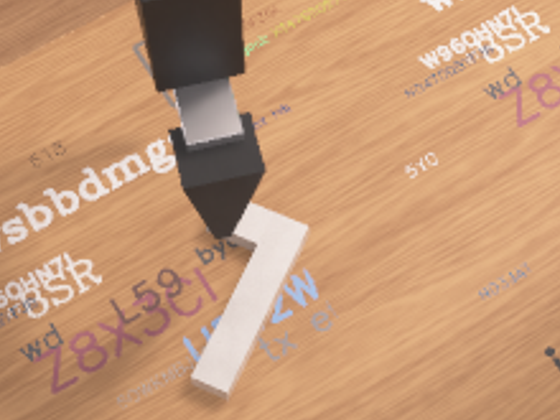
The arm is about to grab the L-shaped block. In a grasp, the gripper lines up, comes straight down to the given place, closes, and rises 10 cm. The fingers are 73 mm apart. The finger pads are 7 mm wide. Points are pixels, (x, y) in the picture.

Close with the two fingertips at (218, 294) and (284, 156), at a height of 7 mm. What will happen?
It's held firmly, and lifts cleanly.
